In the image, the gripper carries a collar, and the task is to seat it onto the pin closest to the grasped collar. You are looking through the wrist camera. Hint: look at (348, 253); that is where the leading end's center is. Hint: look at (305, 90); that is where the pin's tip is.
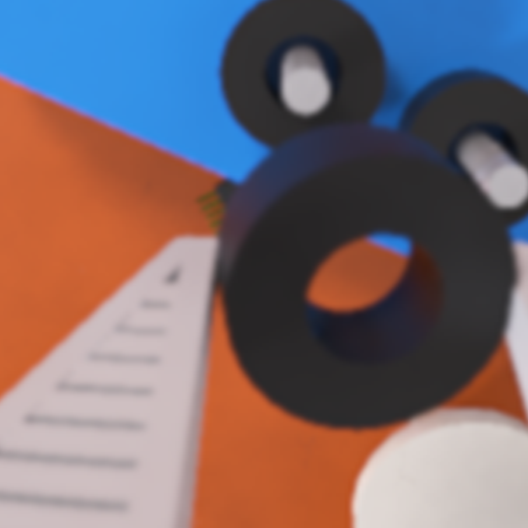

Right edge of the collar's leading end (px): (474, 245)
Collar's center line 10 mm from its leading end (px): (368, 287)
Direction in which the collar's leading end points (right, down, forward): [-0.15, -0.29, 0.95]
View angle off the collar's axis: 25.0°

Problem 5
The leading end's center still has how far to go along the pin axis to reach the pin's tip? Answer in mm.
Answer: Can't tell exactly when looking along the axis: about 36 to 51 mm. A look from the side would help.
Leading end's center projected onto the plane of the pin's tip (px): (330, 164)

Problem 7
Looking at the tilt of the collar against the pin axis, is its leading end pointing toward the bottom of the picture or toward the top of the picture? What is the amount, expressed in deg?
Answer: Up, 2.0°

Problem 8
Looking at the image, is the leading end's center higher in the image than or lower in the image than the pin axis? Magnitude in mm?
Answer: Lower, 12.4 mm

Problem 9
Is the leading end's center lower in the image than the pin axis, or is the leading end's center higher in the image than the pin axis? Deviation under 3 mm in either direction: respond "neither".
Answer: Lower
